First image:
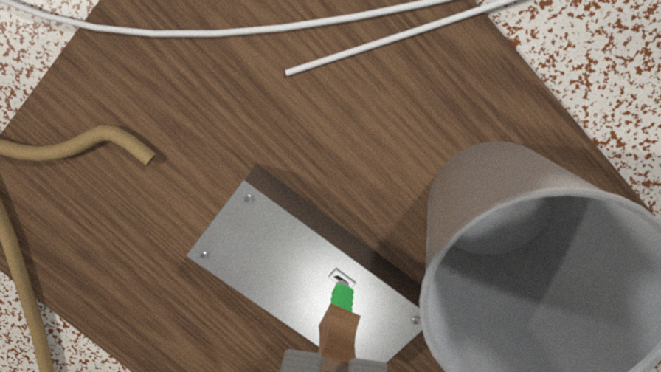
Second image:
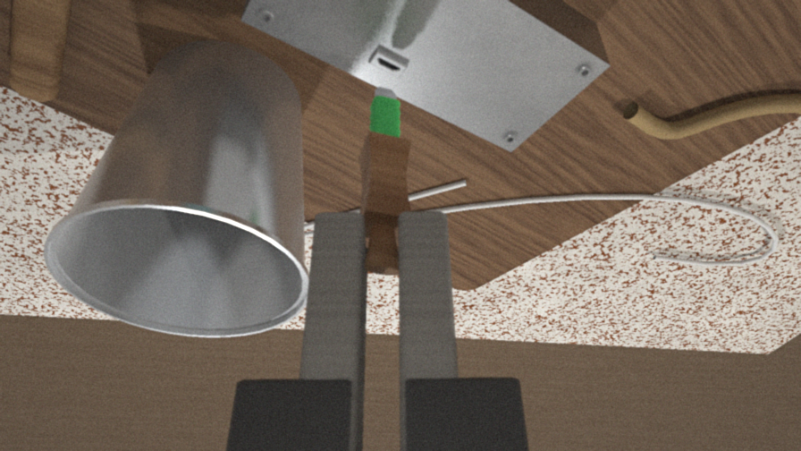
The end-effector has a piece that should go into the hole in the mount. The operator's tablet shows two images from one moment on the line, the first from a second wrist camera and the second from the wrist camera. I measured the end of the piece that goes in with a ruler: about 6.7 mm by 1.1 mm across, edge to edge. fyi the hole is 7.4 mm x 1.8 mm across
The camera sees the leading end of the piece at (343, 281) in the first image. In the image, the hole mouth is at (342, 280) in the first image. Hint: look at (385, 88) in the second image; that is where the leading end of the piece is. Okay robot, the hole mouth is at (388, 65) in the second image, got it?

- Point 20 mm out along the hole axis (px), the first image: (338, 309)
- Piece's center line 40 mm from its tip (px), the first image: (336, 349)
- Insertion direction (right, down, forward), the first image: [0.09, -0.37, 0.92]
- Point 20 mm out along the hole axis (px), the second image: (387, 111)
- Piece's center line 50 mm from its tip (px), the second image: (383, 222)
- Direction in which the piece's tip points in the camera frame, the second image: [-0.01, -0.80, 0.60]
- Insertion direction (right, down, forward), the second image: [0.00, -0.81, 0.59]
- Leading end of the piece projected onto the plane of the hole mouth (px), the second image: (385, 75)
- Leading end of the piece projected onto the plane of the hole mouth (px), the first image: (344, 273)
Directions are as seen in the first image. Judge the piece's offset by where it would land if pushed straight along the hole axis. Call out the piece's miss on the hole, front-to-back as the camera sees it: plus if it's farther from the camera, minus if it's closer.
-4 mm
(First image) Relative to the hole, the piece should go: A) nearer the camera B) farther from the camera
B
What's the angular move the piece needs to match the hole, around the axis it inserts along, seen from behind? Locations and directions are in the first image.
15 degrees clockwise
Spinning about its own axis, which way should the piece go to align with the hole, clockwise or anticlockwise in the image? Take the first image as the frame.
It should go clockwise.
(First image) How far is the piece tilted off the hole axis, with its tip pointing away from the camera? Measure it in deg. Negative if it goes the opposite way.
-1
